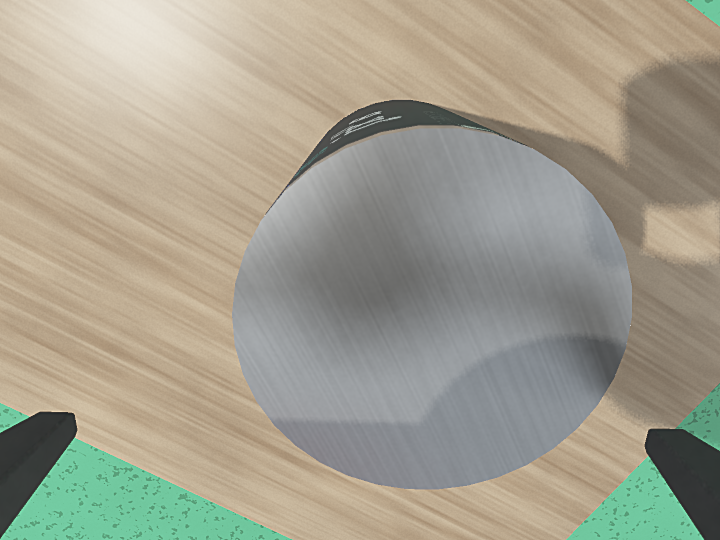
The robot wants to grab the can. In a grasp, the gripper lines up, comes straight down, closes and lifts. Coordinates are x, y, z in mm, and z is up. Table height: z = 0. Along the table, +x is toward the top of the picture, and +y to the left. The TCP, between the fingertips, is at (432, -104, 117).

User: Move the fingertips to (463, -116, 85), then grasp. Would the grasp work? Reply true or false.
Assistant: true

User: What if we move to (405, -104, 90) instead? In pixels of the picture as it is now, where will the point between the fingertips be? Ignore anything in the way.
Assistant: (361, 452)
